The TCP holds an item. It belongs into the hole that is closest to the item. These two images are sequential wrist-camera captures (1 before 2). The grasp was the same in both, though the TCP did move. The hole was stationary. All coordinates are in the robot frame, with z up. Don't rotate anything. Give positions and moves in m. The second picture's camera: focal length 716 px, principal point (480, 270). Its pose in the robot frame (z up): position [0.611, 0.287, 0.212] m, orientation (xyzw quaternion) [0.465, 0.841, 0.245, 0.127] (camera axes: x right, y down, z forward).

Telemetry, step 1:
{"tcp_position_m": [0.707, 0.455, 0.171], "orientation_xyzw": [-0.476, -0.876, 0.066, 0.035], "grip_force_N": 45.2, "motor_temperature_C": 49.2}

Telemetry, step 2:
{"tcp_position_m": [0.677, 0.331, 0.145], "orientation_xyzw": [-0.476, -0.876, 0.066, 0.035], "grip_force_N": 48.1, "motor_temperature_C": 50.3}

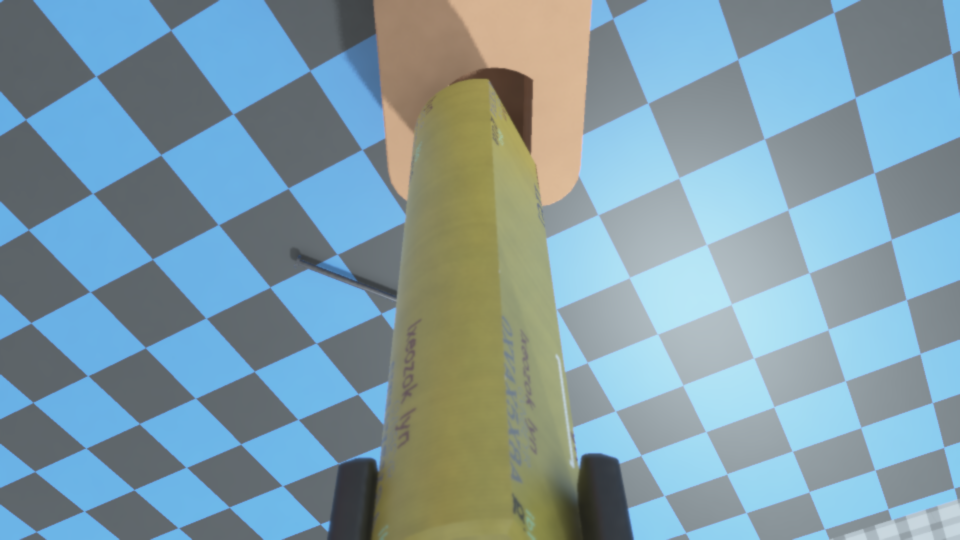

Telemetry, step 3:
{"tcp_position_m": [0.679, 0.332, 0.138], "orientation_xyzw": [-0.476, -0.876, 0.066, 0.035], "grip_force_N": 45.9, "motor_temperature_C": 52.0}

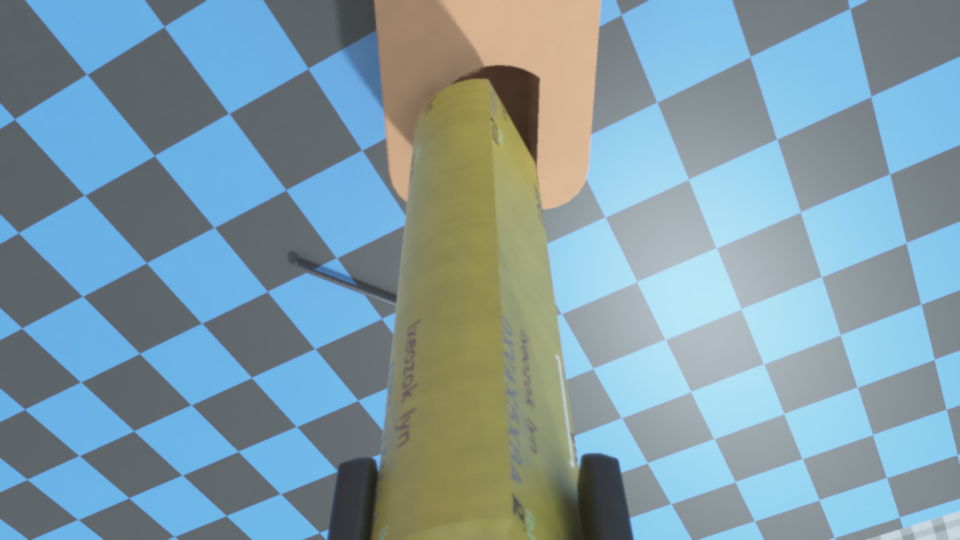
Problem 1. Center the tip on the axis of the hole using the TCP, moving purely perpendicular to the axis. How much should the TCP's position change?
[-0.003, 0.004, 0.000]

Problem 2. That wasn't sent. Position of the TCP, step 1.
[0.707, 0.455, 0.171]
